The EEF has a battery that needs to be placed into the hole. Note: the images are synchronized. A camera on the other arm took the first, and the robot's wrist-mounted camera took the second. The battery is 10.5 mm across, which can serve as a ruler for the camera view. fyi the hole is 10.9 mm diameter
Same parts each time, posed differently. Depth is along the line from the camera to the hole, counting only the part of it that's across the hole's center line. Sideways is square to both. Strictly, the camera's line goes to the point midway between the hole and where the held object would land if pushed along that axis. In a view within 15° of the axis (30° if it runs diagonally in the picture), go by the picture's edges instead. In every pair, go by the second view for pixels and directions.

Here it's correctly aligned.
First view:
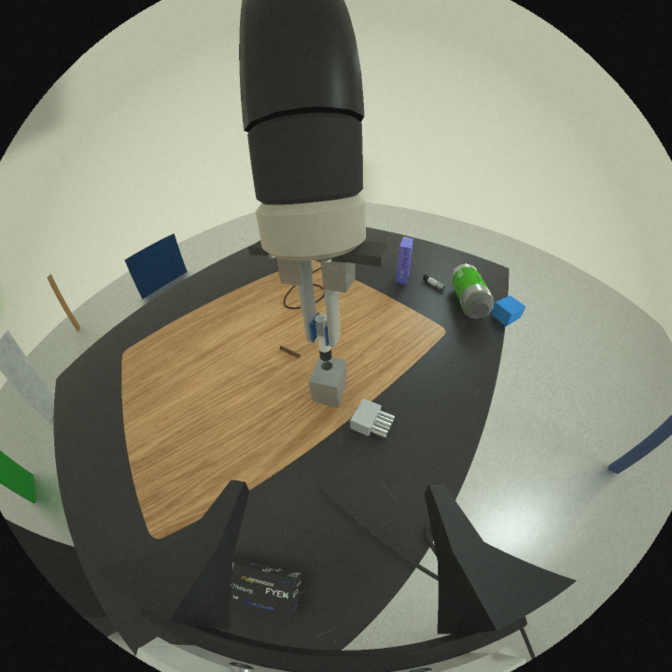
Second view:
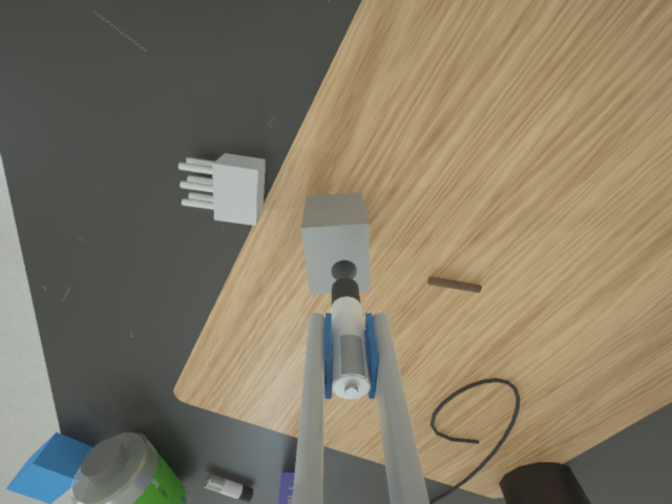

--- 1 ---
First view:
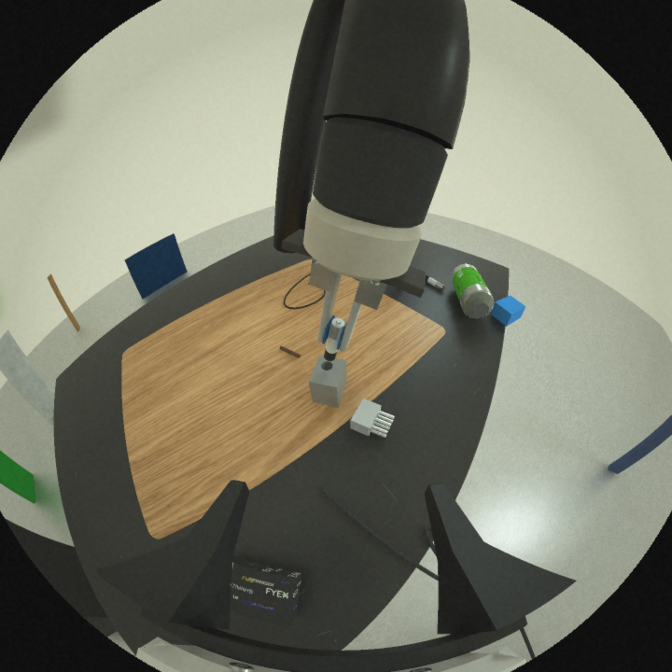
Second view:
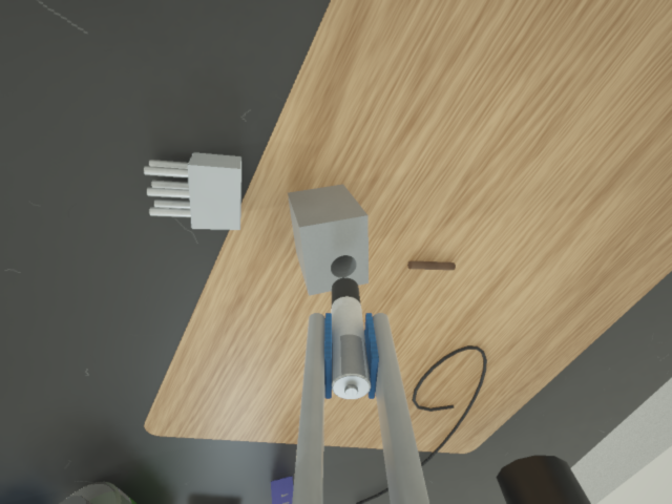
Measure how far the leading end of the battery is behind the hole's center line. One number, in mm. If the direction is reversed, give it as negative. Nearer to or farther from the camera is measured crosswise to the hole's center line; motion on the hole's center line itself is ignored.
2.4
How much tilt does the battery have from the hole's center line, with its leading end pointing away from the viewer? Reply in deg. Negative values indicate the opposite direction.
6
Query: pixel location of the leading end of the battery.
(345, 288)
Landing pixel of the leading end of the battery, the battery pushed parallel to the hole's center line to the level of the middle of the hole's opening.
(338, 274)
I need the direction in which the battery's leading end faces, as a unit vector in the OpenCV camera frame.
[0.00, -0.51, 0.86]
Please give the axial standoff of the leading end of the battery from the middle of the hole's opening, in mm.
9.5

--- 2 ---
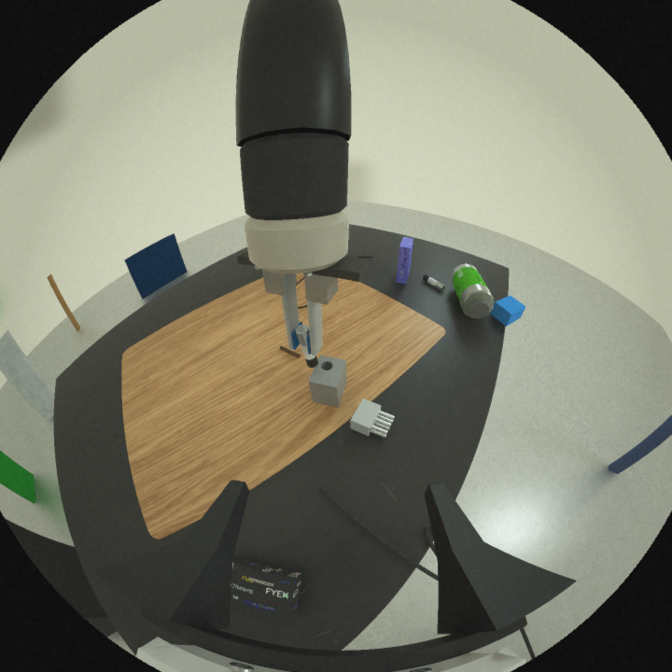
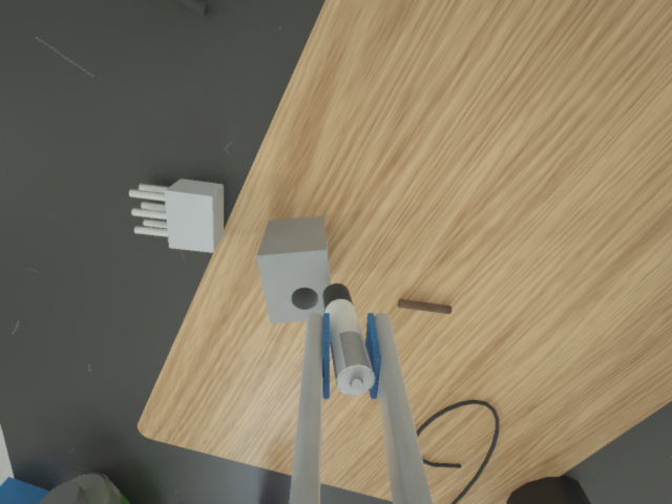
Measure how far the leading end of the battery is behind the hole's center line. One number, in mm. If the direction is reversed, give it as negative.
-3.8
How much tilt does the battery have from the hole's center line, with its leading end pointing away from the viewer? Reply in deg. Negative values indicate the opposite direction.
4
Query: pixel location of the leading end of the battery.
(335, 294)
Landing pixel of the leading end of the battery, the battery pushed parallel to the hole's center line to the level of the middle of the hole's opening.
(335, 290)
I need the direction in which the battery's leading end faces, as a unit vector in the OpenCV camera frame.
[-0.11, -0.40, 0.91]
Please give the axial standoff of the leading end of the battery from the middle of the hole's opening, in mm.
3.0

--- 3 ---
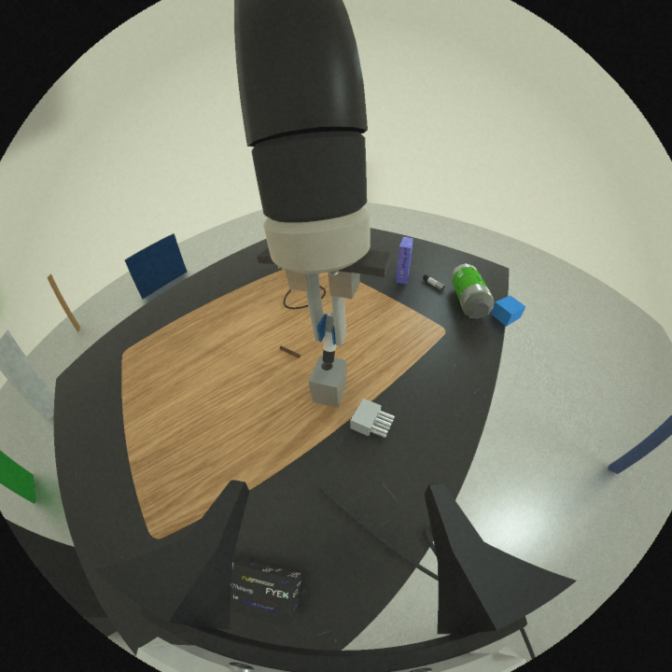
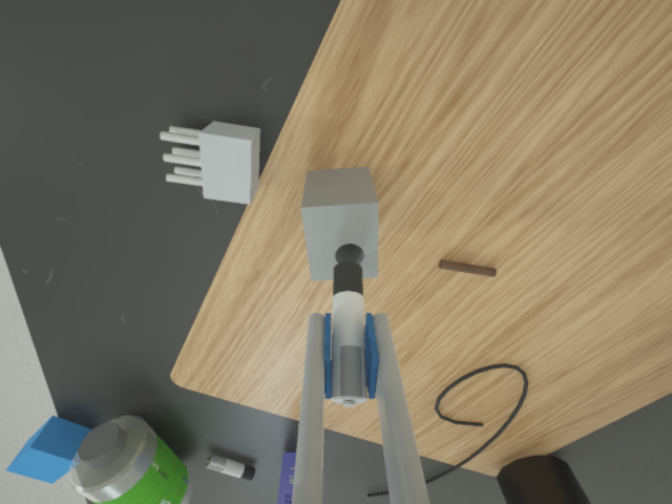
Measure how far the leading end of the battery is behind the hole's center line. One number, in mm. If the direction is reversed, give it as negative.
1.7
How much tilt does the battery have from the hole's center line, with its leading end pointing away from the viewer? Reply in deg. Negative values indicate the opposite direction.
-22
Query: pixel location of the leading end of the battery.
(347, 268)
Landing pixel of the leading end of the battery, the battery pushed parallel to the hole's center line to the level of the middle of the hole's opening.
(347, 259)
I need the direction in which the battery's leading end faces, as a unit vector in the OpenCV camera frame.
[0.02, -0.83, 0.55]
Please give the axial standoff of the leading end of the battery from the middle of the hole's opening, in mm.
5.4
